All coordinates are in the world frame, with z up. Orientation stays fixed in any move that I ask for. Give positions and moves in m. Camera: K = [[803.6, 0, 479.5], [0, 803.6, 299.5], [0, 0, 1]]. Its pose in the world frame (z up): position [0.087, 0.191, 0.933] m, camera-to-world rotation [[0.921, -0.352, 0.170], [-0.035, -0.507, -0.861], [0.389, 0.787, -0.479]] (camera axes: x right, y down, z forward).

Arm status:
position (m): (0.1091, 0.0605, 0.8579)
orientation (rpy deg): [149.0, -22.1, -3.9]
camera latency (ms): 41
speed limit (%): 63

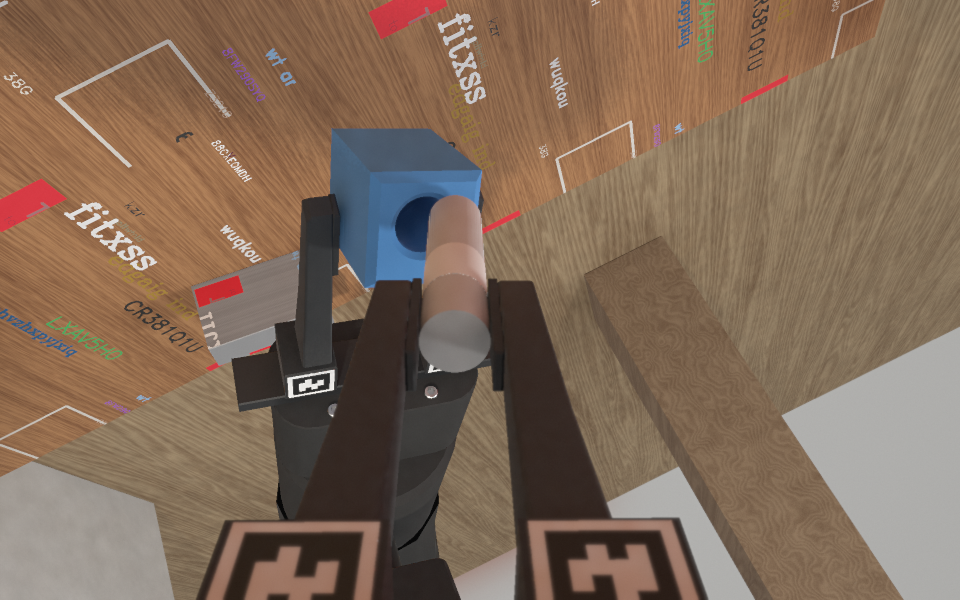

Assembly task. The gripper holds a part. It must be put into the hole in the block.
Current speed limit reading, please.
63%
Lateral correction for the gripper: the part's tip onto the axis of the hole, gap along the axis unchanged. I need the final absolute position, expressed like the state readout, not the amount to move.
(0.1022, 0.0604, 0.8585)
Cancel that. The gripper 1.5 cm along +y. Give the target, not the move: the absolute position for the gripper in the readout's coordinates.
(0.1091, 0.0755, 0.8579)
